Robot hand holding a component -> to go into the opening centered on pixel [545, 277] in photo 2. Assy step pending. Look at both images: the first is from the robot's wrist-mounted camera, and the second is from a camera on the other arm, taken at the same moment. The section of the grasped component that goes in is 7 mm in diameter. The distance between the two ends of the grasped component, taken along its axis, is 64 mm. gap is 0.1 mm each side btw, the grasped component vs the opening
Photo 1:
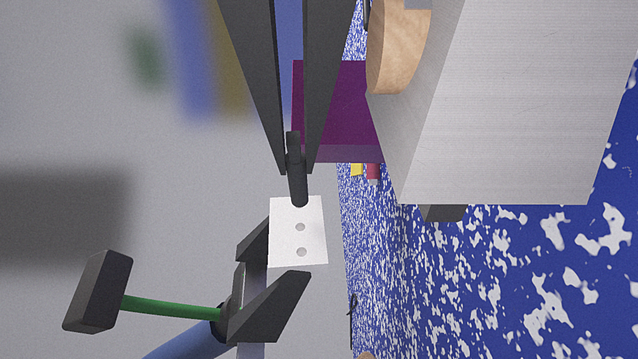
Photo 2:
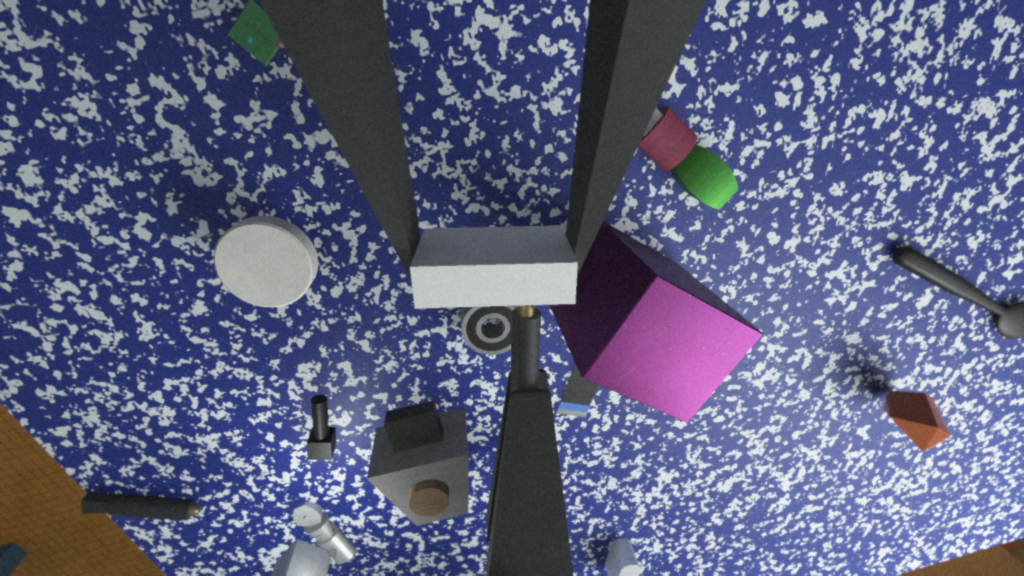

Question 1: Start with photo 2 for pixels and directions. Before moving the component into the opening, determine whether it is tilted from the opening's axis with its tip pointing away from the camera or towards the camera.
Away
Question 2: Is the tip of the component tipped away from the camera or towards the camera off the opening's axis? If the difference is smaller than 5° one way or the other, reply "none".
none
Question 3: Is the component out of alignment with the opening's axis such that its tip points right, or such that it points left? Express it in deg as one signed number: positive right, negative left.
1
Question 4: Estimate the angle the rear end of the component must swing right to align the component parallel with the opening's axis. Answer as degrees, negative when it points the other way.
1
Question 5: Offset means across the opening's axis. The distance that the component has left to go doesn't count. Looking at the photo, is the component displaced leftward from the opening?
Yes
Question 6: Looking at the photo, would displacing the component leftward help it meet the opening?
No
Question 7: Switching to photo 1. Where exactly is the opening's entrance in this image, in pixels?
(299, 204)
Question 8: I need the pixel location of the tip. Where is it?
(300, 204)
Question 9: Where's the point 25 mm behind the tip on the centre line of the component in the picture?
(297, 182)
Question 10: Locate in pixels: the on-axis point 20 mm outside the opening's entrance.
(298, 188)
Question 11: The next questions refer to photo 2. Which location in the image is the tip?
(526, 302)
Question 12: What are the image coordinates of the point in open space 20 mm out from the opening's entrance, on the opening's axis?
(544, 321)
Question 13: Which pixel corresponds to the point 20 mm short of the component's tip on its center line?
(525, 344)
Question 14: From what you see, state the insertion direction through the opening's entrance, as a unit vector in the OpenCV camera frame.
[-0.01, -0.90, -0.44]
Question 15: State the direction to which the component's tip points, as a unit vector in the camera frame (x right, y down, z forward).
[0.01, -0.91, -0.40]
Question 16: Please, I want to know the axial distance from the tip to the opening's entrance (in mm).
11.3
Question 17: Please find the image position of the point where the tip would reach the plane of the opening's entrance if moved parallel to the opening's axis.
(526, 277)
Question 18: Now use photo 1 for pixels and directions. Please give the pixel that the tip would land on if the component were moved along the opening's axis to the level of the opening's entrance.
(300, 212)
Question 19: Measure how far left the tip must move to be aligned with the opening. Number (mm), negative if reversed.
0.8
